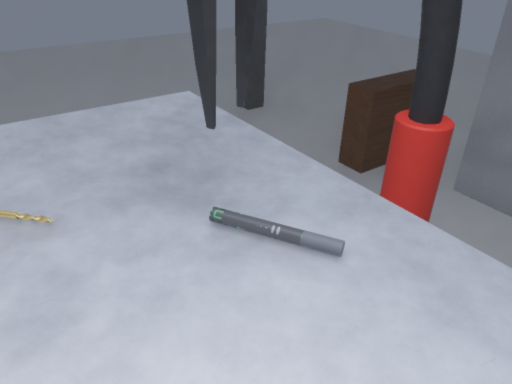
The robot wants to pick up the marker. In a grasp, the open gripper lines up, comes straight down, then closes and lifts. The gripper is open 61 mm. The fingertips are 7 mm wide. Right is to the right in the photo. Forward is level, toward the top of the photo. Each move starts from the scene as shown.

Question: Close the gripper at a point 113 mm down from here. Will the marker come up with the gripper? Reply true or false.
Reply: true

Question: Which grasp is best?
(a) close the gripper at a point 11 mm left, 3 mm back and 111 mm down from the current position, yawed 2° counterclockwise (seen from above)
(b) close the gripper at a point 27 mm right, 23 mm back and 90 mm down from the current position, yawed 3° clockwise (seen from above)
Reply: (a)

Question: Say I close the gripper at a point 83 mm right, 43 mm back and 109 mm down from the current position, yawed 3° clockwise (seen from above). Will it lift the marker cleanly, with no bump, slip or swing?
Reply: Yes.
